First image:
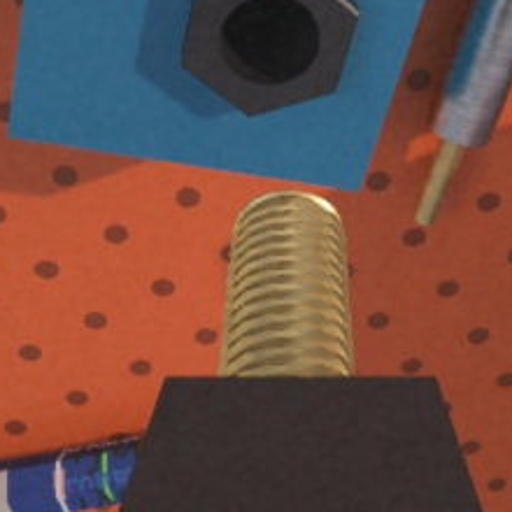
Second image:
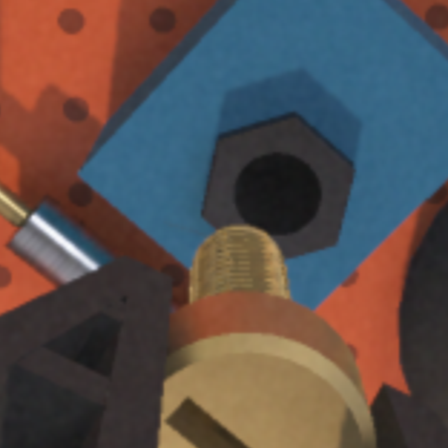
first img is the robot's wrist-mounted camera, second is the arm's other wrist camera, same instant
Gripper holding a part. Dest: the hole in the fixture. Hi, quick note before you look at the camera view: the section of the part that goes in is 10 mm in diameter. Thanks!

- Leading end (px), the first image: (288, 231)
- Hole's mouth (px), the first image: (269, 41)
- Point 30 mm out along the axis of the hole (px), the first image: (289, 206)
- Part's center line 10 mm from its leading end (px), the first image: (287, 312)
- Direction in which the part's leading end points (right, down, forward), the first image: [0.00, -0.48, 0.88]
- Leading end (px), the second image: (238, 268)
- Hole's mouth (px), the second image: (277, 194)
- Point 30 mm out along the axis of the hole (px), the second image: (274, 294)
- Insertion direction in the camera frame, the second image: [0.02, -0.23, 0.97]
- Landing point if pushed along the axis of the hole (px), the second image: (248, 180)
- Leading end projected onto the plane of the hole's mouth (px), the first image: (271, 74)
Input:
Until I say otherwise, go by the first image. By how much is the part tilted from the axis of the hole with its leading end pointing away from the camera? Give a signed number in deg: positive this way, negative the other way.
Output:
+1
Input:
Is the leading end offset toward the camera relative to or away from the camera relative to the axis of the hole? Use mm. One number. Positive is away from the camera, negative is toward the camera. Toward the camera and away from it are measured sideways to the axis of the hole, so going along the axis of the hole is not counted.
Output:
+4.3
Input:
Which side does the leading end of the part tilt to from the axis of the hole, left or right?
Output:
Right
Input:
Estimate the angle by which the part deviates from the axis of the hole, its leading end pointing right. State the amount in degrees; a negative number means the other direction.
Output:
+5
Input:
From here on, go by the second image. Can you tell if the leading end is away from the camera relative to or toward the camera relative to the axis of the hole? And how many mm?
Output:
Toward, 1.7 mm
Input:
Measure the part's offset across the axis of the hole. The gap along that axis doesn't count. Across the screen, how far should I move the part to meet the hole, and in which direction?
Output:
3.9 mm to the right
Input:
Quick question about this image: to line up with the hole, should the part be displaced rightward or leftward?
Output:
It should be displaced rightward.
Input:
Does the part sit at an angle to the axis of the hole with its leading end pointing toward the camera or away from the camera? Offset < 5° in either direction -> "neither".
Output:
neither
